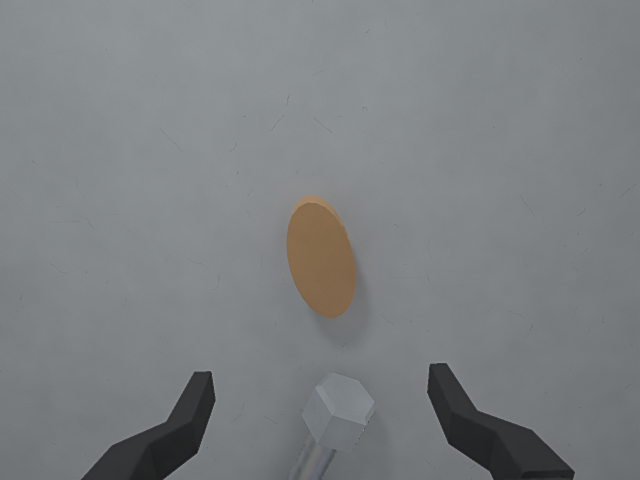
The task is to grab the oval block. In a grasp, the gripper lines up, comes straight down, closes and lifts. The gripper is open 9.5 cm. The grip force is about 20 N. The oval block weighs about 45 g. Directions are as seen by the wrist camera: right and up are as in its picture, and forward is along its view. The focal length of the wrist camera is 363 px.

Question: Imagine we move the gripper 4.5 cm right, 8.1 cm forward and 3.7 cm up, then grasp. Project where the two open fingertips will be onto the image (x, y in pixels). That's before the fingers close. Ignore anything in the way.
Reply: [316, 281] and [459, 276]

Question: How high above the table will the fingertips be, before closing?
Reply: 0.6 cm

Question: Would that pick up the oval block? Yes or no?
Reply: No

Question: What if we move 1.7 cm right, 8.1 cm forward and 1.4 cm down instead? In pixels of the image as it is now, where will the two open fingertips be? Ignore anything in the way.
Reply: [275, 357] and [417, 352]

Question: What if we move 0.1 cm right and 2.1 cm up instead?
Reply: [216, 338] and [431, 331]

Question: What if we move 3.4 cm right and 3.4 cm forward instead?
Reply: [295, 360] and [472, 354]
